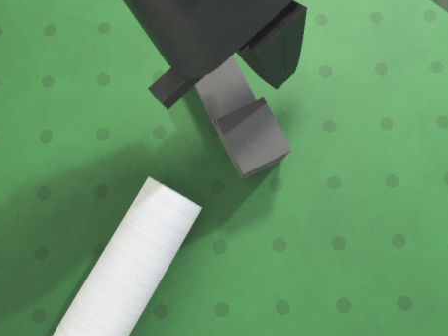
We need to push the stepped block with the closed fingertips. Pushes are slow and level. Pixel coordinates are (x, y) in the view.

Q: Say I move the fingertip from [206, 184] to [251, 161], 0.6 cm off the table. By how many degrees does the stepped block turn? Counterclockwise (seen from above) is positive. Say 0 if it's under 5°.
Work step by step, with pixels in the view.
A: In the view, it goes mostly right.
The center of mass is at [240, 122].
The push's line passes below the center of mass.
Pushing right, below the center of mass, turns it counterclockwise.
Answer: 16
